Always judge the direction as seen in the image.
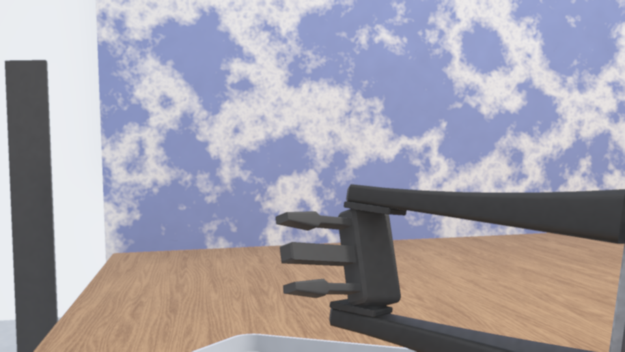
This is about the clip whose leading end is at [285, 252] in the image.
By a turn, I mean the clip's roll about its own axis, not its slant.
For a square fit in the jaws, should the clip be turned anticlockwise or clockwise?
clockwise
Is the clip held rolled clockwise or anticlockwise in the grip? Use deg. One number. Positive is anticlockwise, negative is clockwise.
22
